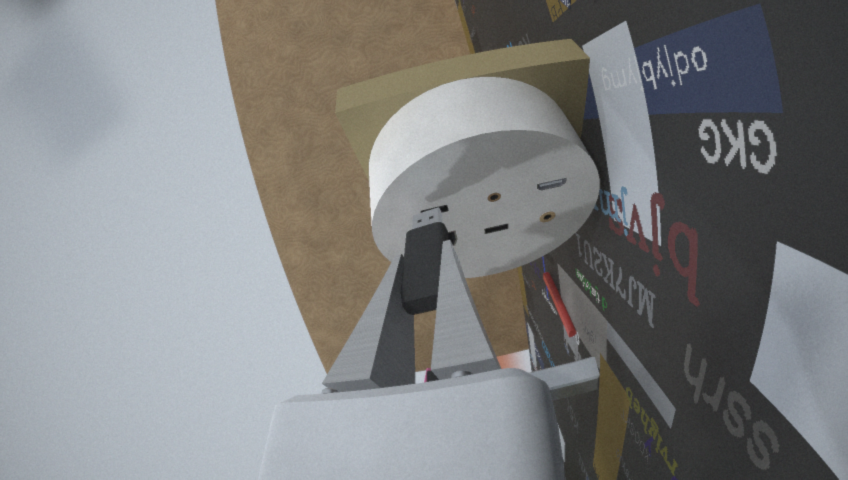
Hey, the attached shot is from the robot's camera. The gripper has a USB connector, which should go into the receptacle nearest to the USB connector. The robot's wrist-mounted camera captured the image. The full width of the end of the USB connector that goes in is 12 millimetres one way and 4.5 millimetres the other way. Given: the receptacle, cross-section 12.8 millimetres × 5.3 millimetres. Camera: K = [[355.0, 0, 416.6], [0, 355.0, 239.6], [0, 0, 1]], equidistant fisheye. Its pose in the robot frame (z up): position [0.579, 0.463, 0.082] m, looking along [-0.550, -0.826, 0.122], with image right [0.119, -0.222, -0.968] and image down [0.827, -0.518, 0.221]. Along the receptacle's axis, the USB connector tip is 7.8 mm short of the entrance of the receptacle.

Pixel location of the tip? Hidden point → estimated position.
(427, 214)
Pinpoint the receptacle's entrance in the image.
(434, 210)
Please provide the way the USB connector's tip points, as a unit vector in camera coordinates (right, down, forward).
[0.04, -0.66, 0.75]
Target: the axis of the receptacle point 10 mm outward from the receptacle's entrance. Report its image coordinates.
(437, 228)
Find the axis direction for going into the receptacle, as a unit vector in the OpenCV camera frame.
[-0.12, -0.83, 0.55]
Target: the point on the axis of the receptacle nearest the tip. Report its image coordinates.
(437, 224)
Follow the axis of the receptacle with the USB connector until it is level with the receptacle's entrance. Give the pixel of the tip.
(425, 201)
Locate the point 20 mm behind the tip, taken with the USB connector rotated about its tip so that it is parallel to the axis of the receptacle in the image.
(434, 254)
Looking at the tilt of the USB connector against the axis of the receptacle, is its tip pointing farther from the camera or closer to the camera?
farther
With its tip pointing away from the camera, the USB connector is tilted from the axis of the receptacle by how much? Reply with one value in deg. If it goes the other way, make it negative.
16
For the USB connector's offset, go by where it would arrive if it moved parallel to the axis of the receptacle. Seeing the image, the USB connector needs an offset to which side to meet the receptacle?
The right
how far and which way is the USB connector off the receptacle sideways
3.4 mm left
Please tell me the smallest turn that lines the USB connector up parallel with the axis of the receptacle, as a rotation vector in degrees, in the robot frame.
[0, 5, -16]
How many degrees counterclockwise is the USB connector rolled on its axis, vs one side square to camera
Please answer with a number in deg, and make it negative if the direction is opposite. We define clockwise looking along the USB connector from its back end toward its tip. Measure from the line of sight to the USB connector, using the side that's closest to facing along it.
23
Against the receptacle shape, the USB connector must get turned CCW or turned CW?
CW
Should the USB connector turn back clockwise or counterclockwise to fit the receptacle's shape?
clockwise
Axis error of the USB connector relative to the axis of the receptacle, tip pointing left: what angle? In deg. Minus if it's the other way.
-7
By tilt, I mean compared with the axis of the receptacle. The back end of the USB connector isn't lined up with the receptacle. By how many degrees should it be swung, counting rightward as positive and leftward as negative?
+7°
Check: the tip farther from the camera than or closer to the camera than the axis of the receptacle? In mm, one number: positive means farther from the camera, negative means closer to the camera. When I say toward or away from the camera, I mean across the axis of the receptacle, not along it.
-8.3
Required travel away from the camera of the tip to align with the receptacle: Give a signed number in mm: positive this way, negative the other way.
8.3
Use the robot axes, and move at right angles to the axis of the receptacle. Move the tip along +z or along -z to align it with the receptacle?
-z
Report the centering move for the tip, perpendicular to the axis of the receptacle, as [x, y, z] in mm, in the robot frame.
[0.0, -8.5, -2.7]
